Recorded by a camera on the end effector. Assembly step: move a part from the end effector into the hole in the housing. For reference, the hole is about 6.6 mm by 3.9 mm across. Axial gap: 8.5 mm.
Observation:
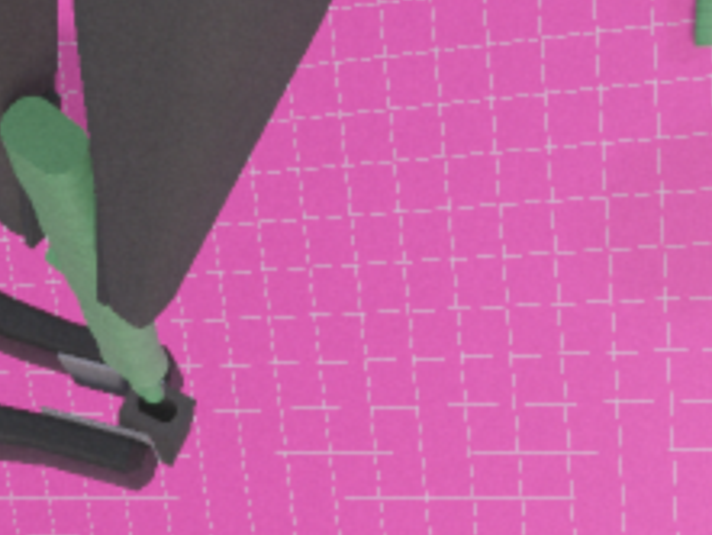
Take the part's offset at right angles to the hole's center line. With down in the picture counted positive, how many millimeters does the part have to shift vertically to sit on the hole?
1 mm
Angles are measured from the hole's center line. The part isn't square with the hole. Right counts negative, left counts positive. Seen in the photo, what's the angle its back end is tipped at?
7°
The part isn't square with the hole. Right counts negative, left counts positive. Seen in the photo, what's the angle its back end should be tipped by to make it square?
-7°
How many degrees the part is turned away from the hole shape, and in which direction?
14° clockwise
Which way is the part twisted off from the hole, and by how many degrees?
Clockwise, 14°
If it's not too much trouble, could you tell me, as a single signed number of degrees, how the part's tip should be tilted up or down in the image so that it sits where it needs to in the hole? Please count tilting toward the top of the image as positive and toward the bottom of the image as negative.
+3°
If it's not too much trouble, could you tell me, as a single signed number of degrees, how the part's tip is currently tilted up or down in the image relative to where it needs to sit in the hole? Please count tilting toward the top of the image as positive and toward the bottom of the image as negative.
-3°
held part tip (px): (147, 388)
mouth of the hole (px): (156, 406)
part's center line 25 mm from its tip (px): (126, 337)
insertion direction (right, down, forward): [0.00, 0.15, 0.99]
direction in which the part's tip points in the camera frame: [0.12, 0.21, 0.97]
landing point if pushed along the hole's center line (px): (146, 400)
